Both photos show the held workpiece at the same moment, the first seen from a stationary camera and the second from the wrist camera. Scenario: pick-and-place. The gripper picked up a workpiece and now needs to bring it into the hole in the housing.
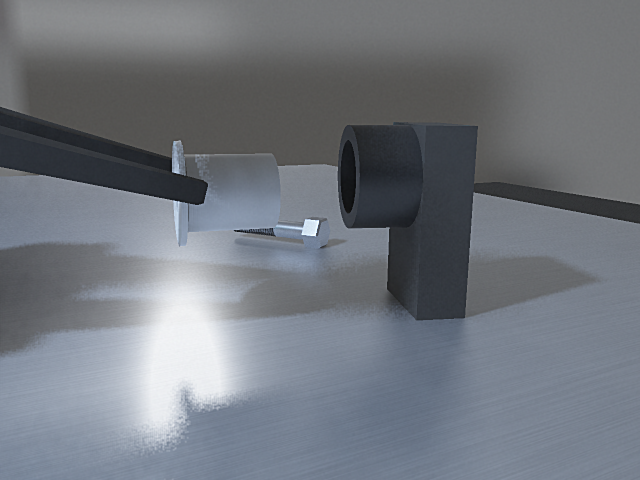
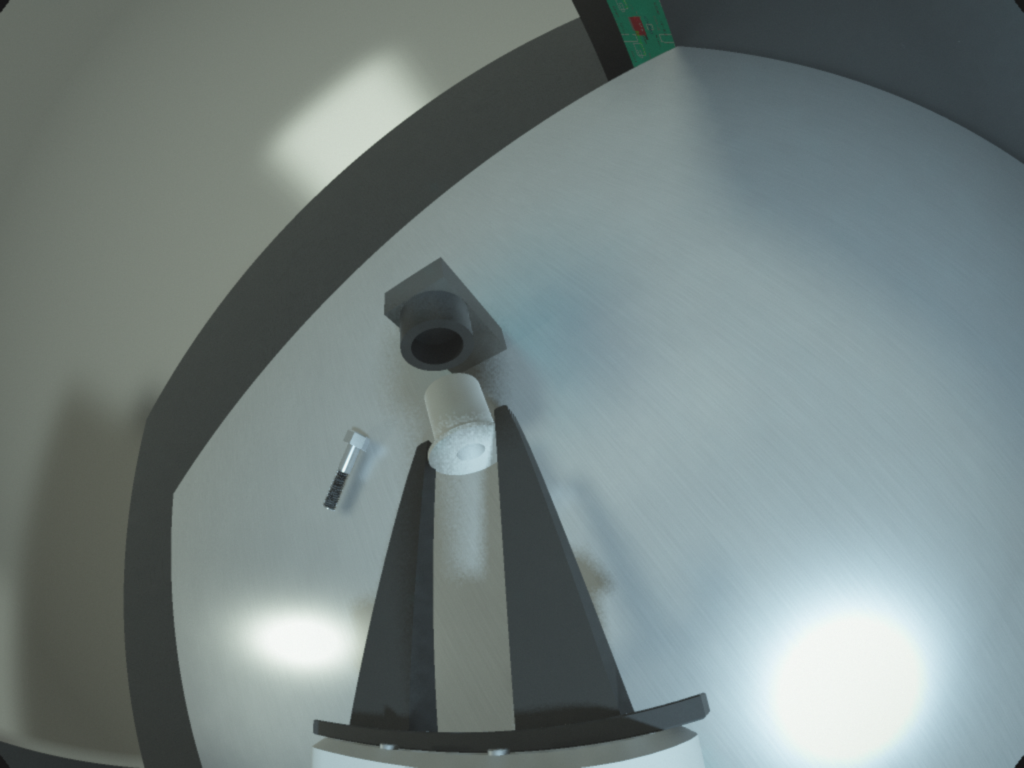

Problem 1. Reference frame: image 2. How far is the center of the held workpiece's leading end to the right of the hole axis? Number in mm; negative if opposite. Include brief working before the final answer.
Leading end at [452, 393], hole at [437, 347]
Gap along the axis ≈ 28.8 mm
Pushed straight in, it lands at [446, 349]
Its miss has a component of 8.5 px right
Scale that way ≈ 1.93 px/mm
Offset = 8.5 / 1.93 = 4.4 mm
Answer: 4.4
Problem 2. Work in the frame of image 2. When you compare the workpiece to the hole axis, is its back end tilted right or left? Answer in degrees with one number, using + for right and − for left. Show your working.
Leading end at [452, 393]
30 mm back along its center line: [468, 444]
If it were straight, that would be at [460, 448]
The difference has a component of 8.2 px right
At about 2.32 px/mm, that's 8.2 / 2.32 = 3.5 mm
Its back end leans asin(3.5 / 30) = 7° that way, so its leading end points left
Answer: 7
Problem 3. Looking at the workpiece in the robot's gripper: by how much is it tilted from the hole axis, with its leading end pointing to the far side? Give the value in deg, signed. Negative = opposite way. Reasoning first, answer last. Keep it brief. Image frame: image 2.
If it were straight, the workpiece would be seen about 54° from end-on
It's seen about 50° from end-on
Its back end leans 54 - 50 = 4° to the near side, so its leading end points to the far side
Answer: 4
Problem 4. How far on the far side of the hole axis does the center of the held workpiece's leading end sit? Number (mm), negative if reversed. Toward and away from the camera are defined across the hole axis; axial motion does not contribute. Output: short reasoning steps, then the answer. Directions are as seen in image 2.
Image 2: leading end at [452, 393], hole at [437, 347]
Image 1: leading end at [271, 190], hole at [347, 177]
Let g be the gap along the axis, d the offset away from image 2's camera, and s the offset to the right in image 2
s ≈ 4.4 mm
In image 2 it looks 22.7 mm out along the axis: 0.73 g + 0.69 d - 0.01 s = 22.7
In image 1 it looks 4.8 mm across the axis (down is positive): 0.8 d + 0.6 s = 4.8
Solving: g = 28.6 mm, d = 2.7 mm
Answer: 2.7
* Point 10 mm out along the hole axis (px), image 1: [321, 177]
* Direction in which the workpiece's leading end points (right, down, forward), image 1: [0.95, -0.05, 0.30]
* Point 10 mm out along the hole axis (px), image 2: [439, 361]
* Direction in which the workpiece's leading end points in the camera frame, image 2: [-0.32, -0.72, 0.62]
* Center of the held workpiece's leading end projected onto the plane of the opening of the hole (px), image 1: [348, 190]
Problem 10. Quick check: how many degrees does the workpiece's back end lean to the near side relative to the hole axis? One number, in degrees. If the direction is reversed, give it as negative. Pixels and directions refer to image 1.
8
